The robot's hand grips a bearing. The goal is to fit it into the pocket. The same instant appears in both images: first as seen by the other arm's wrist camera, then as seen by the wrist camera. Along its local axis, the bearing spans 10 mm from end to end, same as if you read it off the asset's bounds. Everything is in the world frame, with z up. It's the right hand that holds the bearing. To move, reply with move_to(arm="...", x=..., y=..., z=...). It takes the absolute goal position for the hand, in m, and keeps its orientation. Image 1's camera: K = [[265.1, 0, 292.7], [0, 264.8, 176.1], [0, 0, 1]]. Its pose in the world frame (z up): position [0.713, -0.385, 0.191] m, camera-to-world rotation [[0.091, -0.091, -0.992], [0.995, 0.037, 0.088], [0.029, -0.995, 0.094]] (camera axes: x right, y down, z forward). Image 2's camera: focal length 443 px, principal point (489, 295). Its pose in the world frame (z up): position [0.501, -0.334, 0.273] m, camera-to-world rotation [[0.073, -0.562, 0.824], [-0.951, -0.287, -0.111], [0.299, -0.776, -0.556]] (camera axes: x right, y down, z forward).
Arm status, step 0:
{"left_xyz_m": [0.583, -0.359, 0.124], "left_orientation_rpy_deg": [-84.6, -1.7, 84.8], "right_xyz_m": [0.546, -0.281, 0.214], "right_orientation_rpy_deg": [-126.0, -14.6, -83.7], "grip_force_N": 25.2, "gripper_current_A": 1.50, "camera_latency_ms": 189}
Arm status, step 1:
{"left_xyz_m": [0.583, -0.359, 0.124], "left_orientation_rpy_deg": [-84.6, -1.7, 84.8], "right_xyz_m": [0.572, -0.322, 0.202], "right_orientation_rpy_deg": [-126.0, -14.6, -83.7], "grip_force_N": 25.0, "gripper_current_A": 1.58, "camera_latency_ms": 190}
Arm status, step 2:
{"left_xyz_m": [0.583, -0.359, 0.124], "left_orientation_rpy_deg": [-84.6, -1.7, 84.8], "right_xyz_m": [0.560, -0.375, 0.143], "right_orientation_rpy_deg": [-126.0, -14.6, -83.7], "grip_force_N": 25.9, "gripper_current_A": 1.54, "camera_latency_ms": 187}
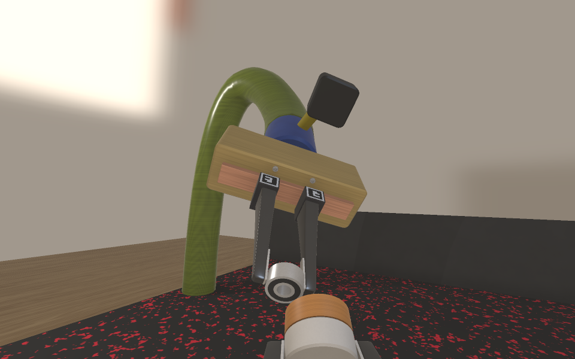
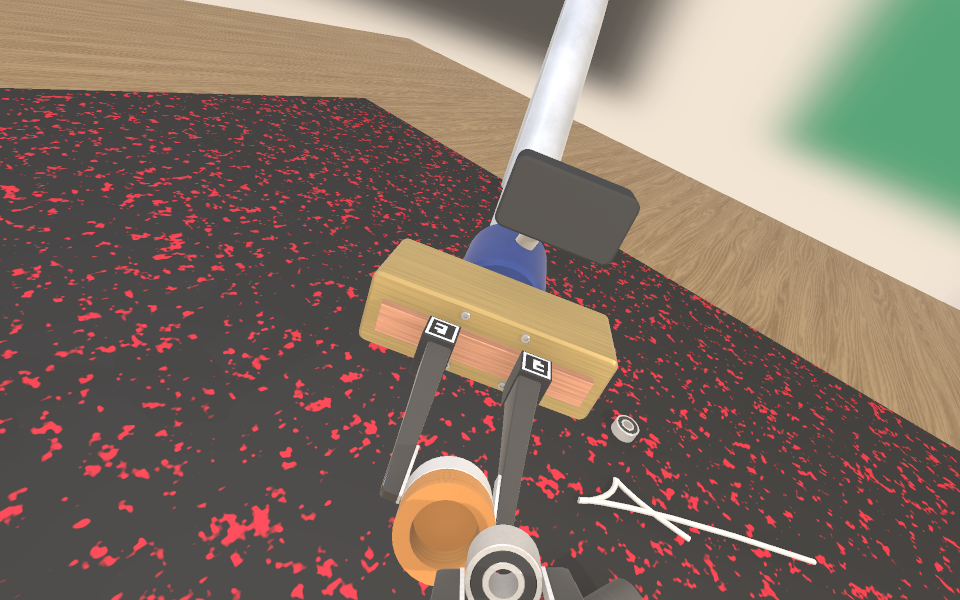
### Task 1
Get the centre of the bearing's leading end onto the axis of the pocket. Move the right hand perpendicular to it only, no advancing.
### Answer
move_to(arm="right", x=0.559, y=-0.358, z=0.140)
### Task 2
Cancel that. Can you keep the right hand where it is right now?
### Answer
move_to(arm="right", x=0.560, y=-0.375, z=0.143)
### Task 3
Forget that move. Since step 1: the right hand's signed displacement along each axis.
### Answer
[-0.012, -0.053, -0.059]
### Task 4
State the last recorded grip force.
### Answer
25.9 N
